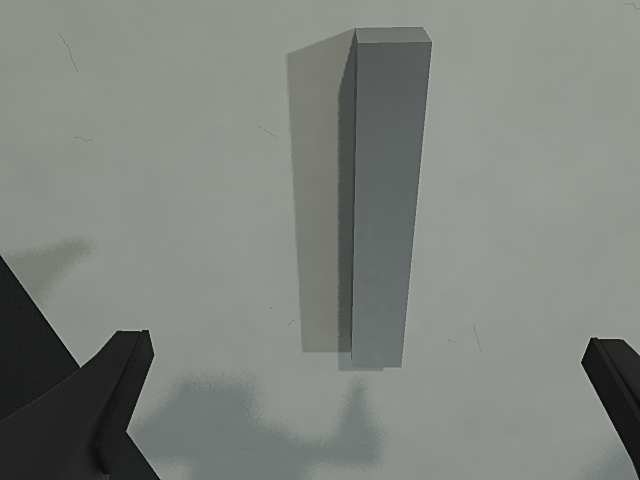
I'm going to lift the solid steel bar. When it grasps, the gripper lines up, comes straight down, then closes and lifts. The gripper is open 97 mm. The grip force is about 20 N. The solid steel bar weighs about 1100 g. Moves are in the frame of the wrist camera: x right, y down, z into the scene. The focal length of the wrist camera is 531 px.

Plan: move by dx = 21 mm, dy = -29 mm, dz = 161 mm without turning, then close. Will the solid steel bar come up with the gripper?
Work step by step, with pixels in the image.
Open fingertips: [287, 229] and [471, 232]
Their height above the table: 5 mm
Way in: clear.
The fingers overlap it by 21 mm from their tips.
Width at the pads: 28 mm
Once gripped, the pads press on it head-on.
Weight: about 1100 g
Center of mass: [381, 222], 10 mm horizontally from the middle of where it's gripped
The pads can hold that.
Answer: Yes.

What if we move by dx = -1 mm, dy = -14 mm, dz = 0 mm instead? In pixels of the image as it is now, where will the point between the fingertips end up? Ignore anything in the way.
[361, 281]

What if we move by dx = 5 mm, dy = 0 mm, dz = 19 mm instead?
[381, 331]
